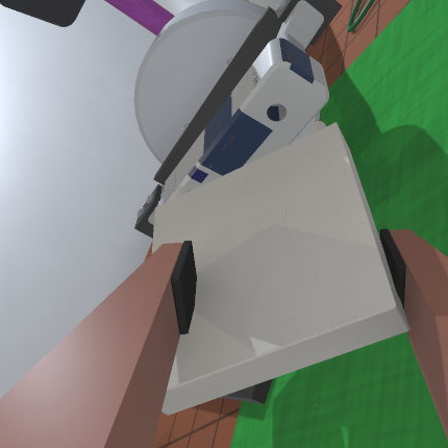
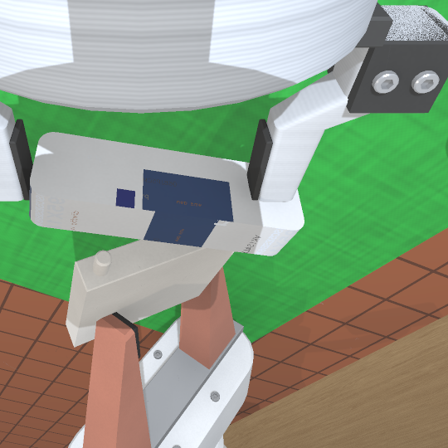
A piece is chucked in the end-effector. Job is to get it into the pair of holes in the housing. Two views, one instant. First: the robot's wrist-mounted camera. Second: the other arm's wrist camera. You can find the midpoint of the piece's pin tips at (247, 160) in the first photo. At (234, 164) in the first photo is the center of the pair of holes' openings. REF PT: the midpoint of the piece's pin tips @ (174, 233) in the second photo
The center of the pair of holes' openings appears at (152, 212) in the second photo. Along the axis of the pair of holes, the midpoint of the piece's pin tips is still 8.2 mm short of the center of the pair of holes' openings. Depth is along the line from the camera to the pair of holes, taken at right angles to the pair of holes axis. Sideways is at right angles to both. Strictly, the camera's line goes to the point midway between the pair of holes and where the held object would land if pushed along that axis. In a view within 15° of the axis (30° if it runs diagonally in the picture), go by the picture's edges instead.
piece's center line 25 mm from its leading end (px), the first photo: (253, 215)
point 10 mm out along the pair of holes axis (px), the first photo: (234, 183)
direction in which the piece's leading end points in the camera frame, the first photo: [-0.10, -0.71, 0.69]
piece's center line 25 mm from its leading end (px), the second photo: (157, 265)
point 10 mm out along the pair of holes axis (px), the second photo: (145, 229)
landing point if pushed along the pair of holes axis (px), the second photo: (181, 219)
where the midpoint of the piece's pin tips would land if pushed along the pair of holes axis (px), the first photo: (247, 144)
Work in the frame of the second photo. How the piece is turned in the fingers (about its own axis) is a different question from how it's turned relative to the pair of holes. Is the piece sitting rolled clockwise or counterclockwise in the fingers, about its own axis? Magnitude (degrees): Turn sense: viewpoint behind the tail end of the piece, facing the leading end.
23° counterclockwise
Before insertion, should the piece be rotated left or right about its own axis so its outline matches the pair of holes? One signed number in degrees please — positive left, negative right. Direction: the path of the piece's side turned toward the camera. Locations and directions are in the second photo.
+27
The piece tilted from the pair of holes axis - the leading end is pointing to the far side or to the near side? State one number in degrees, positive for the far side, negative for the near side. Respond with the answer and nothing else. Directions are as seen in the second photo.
-3
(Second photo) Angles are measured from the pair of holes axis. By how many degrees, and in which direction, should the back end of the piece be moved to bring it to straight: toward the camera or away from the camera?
3°, toward the camera
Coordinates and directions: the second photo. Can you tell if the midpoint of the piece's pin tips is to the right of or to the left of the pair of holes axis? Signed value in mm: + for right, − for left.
+8.5
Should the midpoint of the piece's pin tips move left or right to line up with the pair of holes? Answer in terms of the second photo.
left
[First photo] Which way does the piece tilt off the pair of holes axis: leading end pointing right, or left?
left
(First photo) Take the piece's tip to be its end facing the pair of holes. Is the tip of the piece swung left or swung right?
It's swung left.
